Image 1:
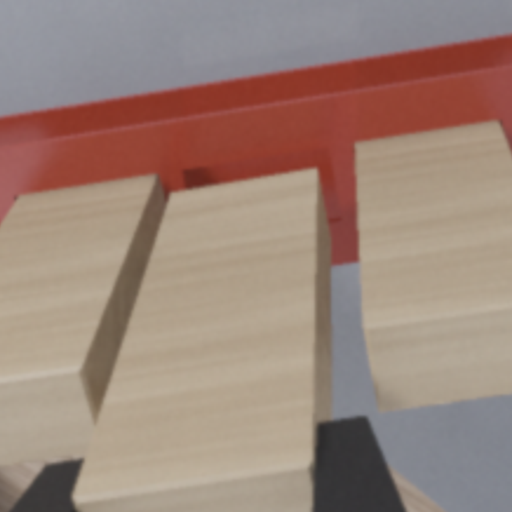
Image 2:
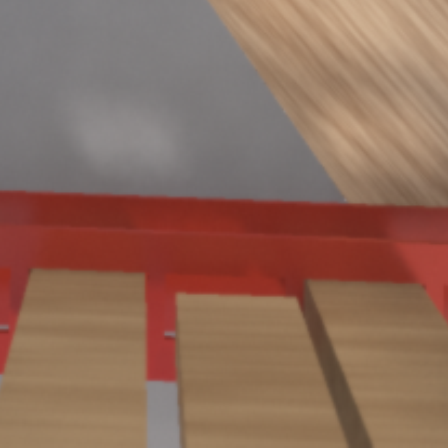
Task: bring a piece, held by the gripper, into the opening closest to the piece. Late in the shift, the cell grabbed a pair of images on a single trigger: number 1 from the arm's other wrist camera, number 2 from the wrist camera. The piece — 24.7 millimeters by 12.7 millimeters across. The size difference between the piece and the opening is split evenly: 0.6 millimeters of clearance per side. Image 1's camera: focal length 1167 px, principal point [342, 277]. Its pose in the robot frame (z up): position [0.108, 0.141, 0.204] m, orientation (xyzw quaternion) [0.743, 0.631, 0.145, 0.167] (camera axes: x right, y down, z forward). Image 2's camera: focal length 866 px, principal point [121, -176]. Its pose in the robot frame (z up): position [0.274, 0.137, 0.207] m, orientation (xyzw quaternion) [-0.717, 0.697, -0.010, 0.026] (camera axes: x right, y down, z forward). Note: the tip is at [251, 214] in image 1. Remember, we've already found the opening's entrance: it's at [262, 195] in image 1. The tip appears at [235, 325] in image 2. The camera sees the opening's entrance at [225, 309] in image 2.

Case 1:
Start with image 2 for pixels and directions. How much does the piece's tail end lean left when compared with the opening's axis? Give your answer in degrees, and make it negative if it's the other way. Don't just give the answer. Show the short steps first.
Tip at [235, 325]
30 mm back along its center line: [252, 417]
If it were straight, that would be at [254, 417]
The difference has a component of 1.6 px left
At about 5.8 px/mm, that's 1.6 / 5.8 = 0.3 mm
Its tail end leans asin(0.3 / 30) = 1° that way, so its tip points right
Answer: 1
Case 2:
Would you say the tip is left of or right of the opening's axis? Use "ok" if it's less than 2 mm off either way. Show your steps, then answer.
Tip at [235, 325], opening at [225, 309]
Gap along the axis ≈ 7.2 mm
Pushed straight in, it lands at [231, 308]
Its miss has a component of 6.7 px right
Scale that way ≈ 4.65 px/mm
Offset = 6.7 / 4.65 = 1.4 mm
Answer: ok
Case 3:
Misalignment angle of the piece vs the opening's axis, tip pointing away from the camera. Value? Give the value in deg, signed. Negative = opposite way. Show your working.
Tip at [235, 325]
30 mm back along its center line: [252, 417]
If it were straight, that would be at [254, 417]
The difference has a component of 0.4 px closer to the camera
At about 6.02 px/mm, that's 0.4 / 6.02 = 0.1 mm
Its tail end leans asin(0.1 / 30) = 0° that way
Answer: 0
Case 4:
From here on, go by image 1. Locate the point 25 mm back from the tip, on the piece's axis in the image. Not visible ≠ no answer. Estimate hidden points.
[242, 278]
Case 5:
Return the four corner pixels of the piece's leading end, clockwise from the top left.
[175, 194], [314, 170], [327, 234], [191, 256]
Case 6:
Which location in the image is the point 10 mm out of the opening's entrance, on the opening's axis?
[258, 217]
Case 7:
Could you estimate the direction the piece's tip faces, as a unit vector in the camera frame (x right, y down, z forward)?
[-0.01, -0.43, 0.90]
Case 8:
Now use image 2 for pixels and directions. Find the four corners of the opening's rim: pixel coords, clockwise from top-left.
[165, 273], [286, 278], [284, 344], [164, 339]
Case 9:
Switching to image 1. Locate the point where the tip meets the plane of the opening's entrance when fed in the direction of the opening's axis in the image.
[254, 198]
